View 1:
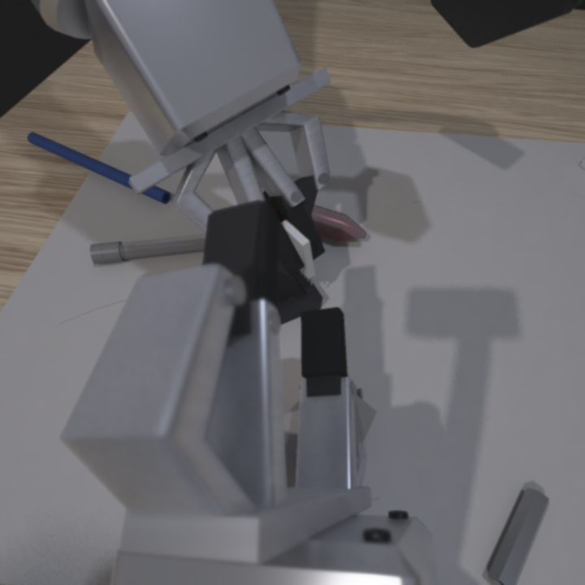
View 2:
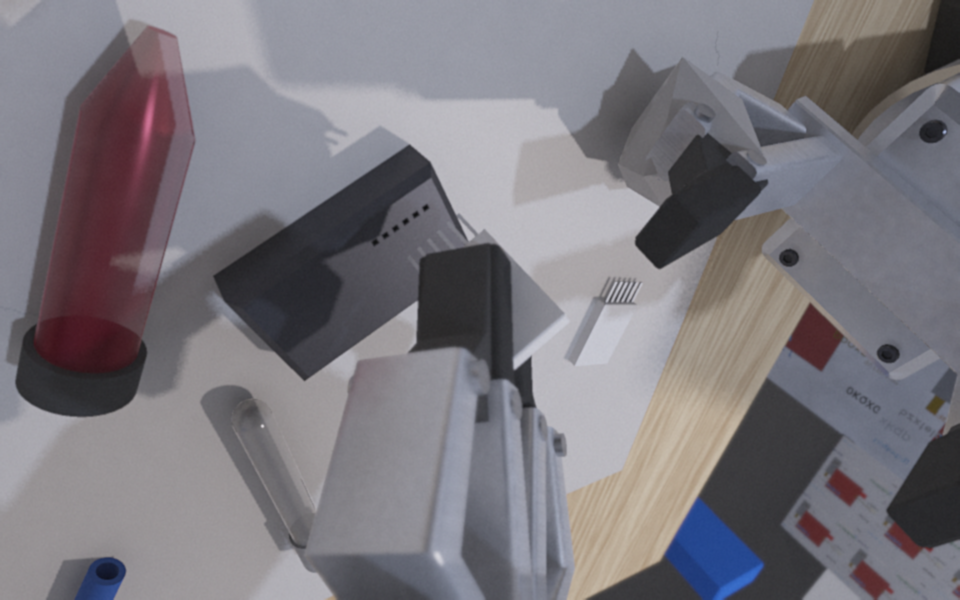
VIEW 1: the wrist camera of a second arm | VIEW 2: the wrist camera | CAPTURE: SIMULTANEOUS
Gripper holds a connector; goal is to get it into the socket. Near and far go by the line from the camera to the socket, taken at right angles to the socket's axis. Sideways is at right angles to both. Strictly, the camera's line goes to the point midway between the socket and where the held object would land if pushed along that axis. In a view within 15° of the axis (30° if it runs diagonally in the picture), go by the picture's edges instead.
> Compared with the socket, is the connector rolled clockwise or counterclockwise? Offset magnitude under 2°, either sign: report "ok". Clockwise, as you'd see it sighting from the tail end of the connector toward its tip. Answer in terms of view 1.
counterclockwise

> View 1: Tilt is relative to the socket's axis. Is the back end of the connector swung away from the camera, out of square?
No

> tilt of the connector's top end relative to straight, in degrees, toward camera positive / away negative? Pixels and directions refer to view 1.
+5°

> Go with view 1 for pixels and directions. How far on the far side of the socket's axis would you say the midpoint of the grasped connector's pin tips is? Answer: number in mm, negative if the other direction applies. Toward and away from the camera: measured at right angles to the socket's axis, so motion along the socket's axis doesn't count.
-2.7

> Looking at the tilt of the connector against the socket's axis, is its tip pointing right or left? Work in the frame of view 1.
right
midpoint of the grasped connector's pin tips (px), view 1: [303, 275]
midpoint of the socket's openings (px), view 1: [299, 282]
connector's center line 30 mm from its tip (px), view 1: [294, 235]
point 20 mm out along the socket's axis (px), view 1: [300, 256]
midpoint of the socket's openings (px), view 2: [400, 225]
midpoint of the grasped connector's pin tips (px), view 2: [433, 236]
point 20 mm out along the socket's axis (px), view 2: [447, 274]
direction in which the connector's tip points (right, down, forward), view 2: [-0.55, -0.65, 0.52]
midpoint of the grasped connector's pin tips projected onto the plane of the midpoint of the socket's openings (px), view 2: [413, 215]
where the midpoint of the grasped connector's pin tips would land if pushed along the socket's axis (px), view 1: [302, 287]
